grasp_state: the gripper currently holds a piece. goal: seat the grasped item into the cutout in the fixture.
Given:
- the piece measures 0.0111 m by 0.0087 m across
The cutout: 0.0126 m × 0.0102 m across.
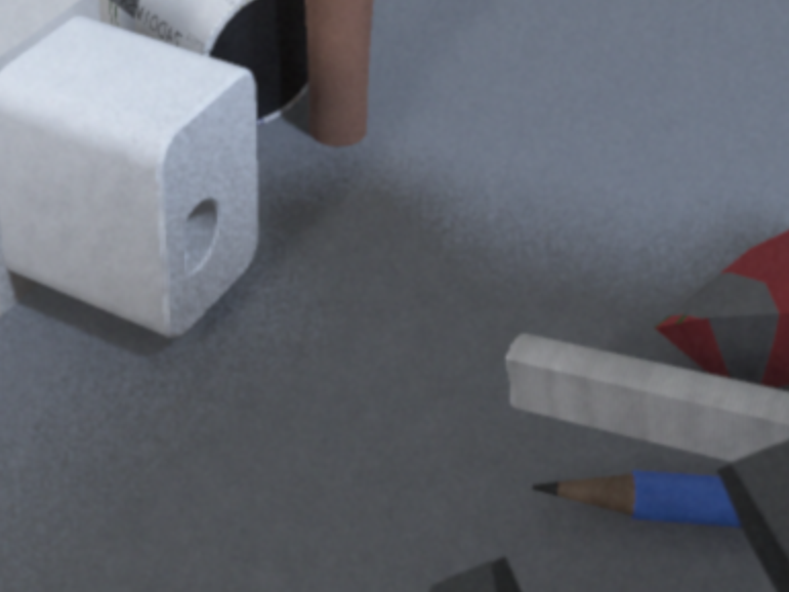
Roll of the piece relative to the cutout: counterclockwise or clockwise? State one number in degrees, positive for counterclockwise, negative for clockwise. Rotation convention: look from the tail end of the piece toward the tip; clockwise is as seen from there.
0
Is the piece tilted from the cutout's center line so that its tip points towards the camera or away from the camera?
away
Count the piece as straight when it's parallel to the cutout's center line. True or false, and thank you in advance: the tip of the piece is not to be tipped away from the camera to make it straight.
True
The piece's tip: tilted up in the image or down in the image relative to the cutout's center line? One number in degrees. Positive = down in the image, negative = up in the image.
+7
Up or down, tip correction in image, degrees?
Up 7°
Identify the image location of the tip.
[516, 369]
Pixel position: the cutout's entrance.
[198, 237]
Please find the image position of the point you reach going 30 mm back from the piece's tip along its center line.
[713, 416]
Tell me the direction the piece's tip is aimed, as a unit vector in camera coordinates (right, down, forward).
[-0.85, -0.10, 0.51]
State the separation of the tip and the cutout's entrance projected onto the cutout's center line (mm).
58.1 mm
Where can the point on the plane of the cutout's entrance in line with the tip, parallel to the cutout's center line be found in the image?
[194, 245]
